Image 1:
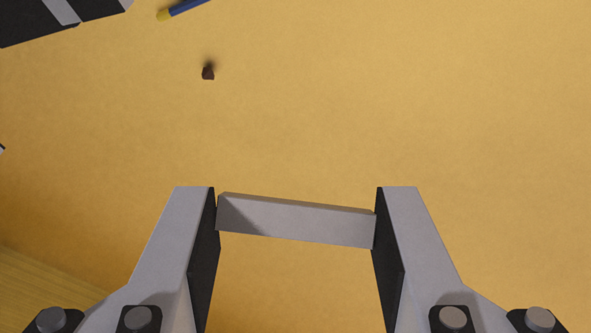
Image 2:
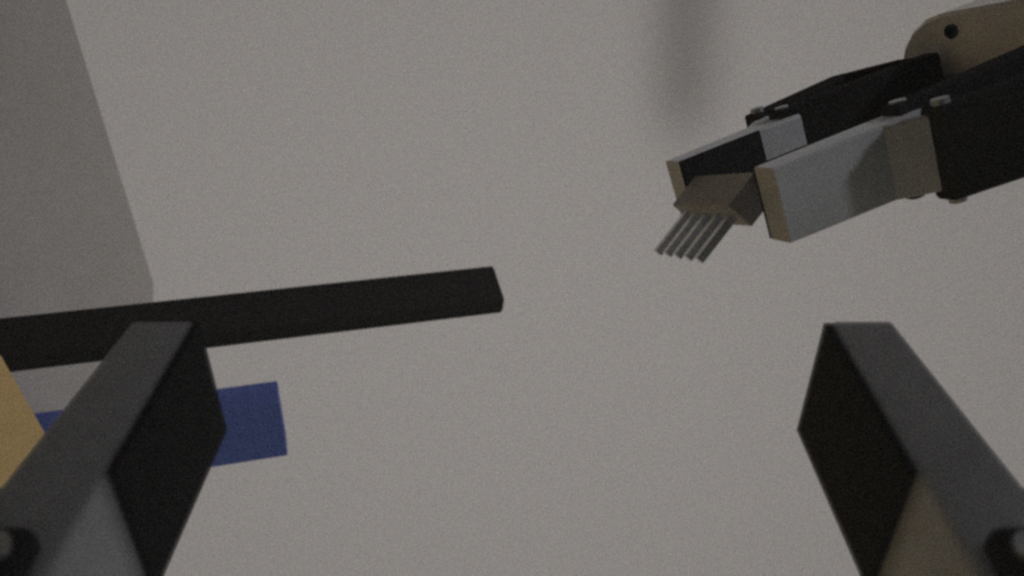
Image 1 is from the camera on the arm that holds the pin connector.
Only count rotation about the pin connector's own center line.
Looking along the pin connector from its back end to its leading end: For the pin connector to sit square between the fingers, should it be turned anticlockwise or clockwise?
anticlockwise
